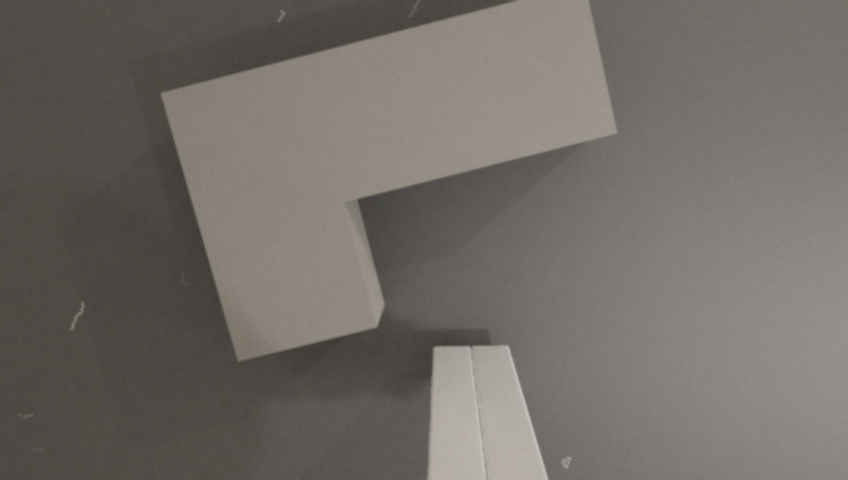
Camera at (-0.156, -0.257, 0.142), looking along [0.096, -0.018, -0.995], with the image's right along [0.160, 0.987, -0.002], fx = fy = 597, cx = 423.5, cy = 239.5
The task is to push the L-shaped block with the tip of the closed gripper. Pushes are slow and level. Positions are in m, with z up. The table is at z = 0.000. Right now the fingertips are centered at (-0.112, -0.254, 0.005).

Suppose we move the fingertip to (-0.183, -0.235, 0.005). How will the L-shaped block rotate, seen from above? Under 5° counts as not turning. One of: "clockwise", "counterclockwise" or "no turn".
counterclockwise

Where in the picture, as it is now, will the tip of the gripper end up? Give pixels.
(502, 48)

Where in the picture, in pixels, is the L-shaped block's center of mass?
(370, 156)
